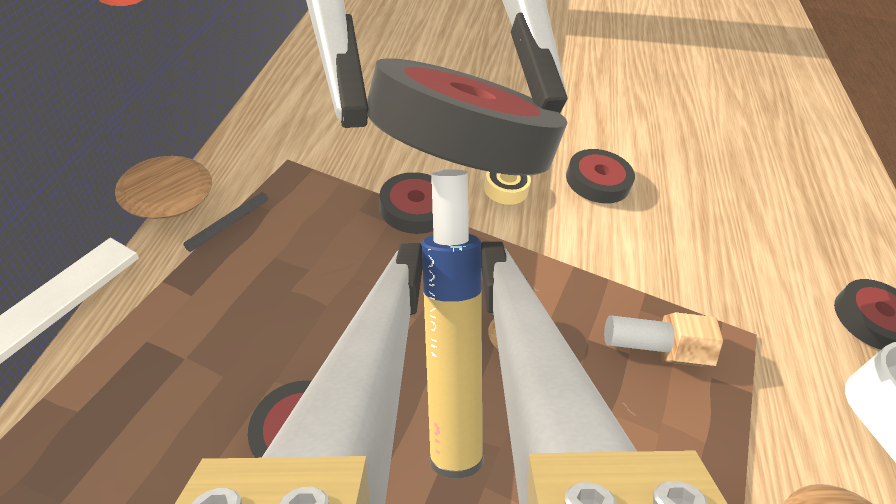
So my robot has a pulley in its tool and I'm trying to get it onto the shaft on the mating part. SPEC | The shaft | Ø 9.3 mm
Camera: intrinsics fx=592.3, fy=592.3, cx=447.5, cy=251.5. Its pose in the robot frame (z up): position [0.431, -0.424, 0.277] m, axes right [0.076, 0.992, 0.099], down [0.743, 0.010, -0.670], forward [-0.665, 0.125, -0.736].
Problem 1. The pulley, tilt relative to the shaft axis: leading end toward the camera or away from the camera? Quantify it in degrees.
7 degrees away
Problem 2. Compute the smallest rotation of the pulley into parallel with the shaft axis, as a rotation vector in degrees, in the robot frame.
[15, -9, 8]
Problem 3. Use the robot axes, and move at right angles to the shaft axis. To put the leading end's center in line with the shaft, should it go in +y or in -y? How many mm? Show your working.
Move right ≈ -2.5 mm, along [0.07, 0.99, 0.12]
Move away from the camera ≈ 0.5 mm, along [-0.86, 0.12, -0.49]
y: -2.5 × 0.99 + 0.5 × 0.12 = -2.4 mm
Answer: 2.4 mm -y
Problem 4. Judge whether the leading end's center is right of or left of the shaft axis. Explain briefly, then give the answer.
Leading end at (458, 137), shaft at (449, 172)
Gap along the axis ≈ 9.0 mm
Pushed straight on, it lands at (459, 172)
Its miss has a component of 9.9 px right
Scale that way ≈ 3.92 px/mm
Offset = 9.9 / 3.92 = 2.5 mm
Answer: right
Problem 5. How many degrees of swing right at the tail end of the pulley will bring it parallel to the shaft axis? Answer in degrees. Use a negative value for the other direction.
-18
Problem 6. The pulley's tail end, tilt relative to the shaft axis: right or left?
right
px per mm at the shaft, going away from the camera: 0.7
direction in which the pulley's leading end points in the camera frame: [-0.28, 0.87, 0.41]
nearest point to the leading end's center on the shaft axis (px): (448, 137)
